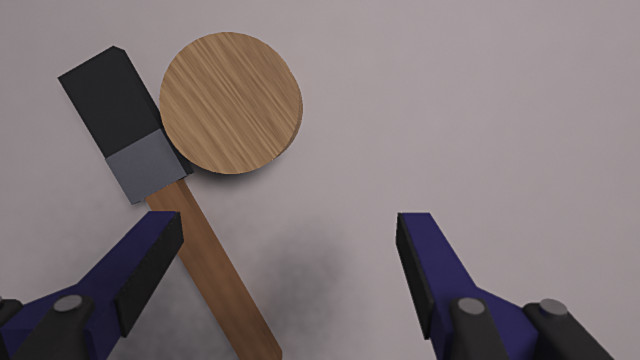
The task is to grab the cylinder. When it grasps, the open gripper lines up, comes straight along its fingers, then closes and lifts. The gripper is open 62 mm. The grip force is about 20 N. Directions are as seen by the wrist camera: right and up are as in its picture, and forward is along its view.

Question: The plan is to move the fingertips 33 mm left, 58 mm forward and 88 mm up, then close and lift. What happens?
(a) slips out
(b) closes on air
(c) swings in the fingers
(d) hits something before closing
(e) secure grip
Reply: b

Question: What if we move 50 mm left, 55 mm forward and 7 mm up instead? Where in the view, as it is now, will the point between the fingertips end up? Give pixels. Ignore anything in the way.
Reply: [178, 195]

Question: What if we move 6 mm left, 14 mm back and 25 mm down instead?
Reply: [262, 329]

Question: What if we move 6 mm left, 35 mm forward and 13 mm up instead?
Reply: [281, 180]
